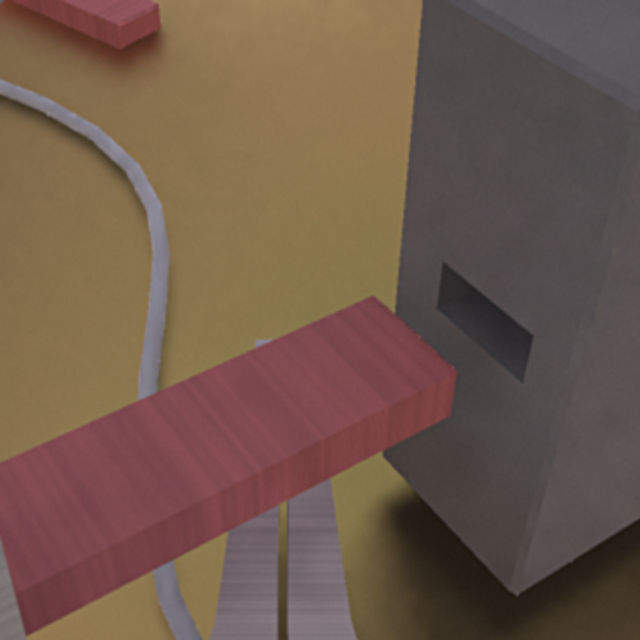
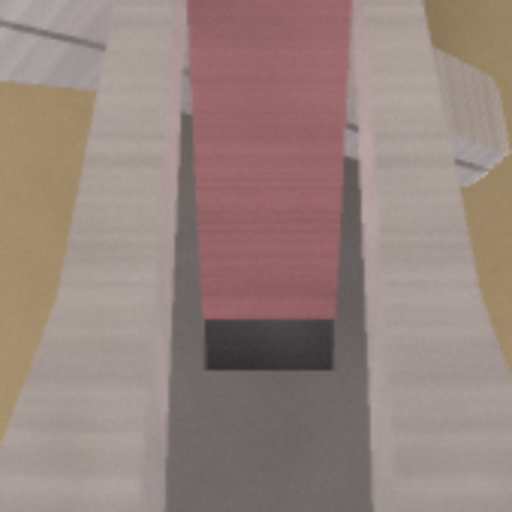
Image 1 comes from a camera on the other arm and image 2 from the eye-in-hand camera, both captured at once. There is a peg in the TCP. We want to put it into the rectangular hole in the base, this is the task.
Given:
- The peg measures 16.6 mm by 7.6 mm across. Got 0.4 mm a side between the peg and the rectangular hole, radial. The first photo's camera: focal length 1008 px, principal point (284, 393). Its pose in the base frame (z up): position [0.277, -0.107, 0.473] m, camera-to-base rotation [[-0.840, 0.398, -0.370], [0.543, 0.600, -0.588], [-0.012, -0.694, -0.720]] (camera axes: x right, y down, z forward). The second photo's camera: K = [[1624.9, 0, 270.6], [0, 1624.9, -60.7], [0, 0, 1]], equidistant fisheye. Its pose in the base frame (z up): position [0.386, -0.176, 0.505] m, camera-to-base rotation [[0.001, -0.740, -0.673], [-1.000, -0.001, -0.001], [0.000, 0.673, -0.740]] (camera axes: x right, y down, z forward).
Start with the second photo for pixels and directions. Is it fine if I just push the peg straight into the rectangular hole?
Yes. It's lined up and straight, so guide it straight in.
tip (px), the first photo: (415, 352)
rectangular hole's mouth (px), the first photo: (482, 321)
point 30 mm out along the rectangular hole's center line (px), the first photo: (288, 415)
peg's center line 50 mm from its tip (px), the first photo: (46, 530)
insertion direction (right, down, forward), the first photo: [0.84, -0.40, 0.37]
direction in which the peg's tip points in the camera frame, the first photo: [0.84, -0.40, 0.37]
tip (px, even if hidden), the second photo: (268, 298)
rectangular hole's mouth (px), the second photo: (268, 343)
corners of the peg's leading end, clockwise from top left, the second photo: (209, 278), (328, 278), (329, 318), (208, 318)
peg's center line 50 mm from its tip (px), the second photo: (269, 23)
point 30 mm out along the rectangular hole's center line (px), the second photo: (269, 204)
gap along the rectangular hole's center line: 11.0 mm
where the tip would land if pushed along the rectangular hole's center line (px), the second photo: (268, 345)
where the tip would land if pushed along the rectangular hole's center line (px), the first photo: (482, 319)
